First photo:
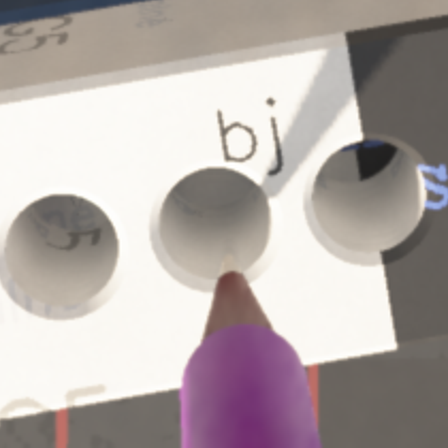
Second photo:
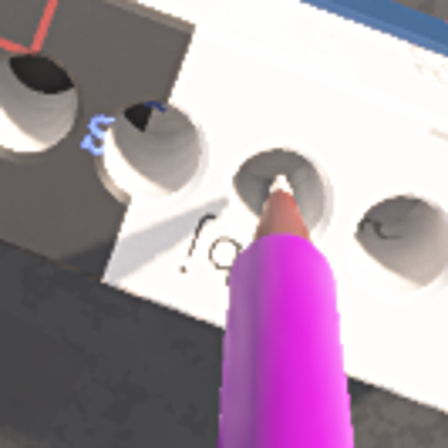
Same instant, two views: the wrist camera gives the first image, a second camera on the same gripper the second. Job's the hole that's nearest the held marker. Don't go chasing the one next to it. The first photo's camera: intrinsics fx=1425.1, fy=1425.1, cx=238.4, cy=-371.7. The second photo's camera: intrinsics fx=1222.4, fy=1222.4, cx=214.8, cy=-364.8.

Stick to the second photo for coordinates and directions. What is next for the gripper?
Move the held marker 1 mm left and 4 mm farther from the camera. Then slide it straight in.
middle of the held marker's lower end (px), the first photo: [228, 259]
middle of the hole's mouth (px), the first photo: [216, 227]
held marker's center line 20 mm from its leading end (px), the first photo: [237, 329]
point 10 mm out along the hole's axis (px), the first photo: [217, 258]
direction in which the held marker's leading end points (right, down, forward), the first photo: [-0.06, -0.01, 1.00]
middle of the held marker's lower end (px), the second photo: [280, 179]
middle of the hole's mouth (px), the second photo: [277, 201]
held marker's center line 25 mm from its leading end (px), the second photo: [281, 255]
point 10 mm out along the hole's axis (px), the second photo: [279, 230]
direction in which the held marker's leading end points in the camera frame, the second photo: [0.04, -0.01, 1.00]
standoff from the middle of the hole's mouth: 2 mm
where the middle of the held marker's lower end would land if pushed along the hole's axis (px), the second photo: [279, 175]
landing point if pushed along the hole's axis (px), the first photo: [228, 254]

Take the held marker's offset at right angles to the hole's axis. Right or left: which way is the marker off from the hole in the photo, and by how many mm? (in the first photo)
Right, 2 mm
